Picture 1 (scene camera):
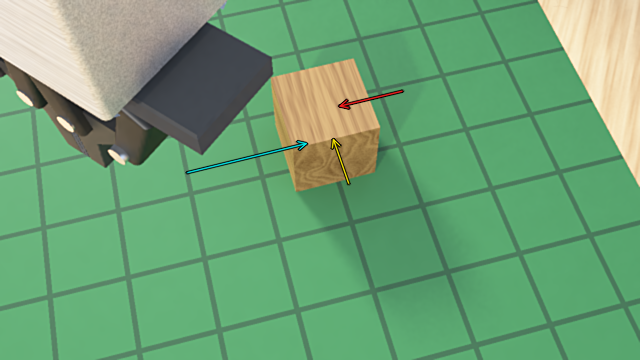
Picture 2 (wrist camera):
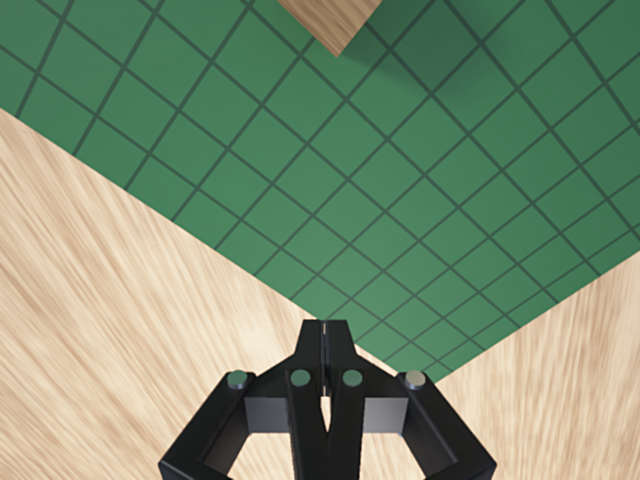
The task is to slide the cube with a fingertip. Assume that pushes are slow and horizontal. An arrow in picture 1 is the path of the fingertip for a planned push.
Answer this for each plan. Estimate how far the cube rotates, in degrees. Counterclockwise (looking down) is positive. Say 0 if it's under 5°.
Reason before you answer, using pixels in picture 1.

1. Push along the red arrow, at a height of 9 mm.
Center of mass: (324, 126)
Path: (402, 91) to (340, 106)
Looking along the push, its line passes 15 mm right of the center of mass.
Pushing on the right turns it counterclockwise.
Answer: 35
